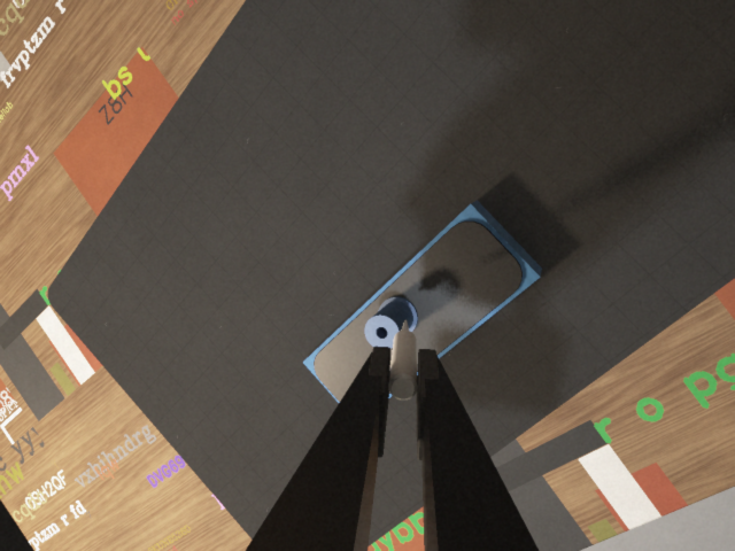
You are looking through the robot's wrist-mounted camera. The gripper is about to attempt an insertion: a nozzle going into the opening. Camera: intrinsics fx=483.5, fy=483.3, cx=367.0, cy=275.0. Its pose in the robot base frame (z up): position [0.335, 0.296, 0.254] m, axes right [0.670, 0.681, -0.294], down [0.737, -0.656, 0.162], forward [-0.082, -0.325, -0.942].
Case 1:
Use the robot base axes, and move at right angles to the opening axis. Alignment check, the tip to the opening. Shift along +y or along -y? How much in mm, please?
15.5 mm -y
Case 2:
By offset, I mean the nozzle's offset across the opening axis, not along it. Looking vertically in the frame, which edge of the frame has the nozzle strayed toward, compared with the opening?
The top edge
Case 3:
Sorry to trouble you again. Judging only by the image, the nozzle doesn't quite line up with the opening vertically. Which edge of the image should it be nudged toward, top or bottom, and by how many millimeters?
Bottom, 9.0 mm
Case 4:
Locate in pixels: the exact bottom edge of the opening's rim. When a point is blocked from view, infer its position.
[381, 338]
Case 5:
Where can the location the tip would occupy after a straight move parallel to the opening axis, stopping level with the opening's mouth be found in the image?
[409, 317]
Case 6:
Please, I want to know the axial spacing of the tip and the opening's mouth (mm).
5.5
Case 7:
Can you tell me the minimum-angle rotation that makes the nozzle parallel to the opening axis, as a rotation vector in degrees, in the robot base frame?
[11, -10, -1]
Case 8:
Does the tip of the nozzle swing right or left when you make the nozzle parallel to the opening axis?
Right
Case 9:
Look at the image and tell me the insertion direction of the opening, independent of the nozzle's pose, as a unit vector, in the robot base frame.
[0.00, 0.07, -1.00]
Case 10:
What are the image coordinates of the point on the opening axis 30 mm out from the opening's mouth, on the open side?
[358, 356]
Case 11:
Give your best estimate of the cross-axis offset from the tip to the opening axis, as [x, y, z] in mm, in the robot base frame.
[-3.0, -15.5, -1.1]
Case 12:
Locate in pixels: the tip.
[405, 321]
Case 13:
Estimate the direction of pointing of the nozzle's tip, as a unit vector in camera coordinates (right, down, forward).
[0.09, -0.21, 0.97]
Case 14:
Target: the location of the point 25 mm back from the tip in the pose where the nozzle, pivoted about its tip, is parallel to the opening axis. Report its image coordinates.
[388, 339]
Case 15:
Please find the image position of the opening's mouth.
[381, 332]
